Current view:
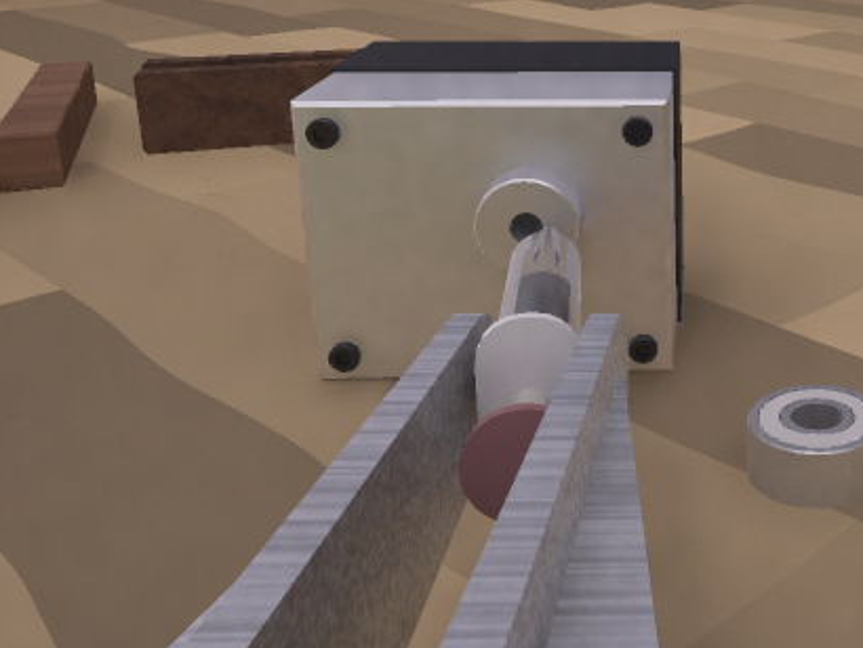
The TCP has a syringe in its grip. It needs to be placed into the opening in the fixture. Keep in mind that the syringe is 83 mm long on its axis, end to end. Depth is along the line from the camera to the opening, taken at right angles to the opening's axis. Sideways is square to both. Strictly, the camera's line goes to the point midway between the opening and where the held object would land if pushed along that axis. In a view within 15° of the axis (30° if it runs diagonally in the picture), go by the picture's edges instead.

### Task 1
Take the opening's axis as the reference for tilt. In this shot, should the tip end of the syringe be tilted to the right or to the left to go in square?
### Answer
It should be tilted to the right.
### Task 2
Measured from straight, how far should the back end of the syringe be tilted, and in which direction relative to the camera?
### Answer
5°, away from the camera
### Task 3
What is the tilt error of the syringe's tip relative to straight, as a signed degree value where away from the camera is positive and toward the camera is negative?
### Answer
+5°
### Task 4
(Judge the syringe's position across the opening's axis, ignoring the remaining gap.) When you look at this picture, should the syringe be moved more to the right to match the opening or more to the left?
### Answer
left
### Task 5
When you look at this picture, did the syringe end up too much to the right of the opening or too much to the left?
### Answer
right
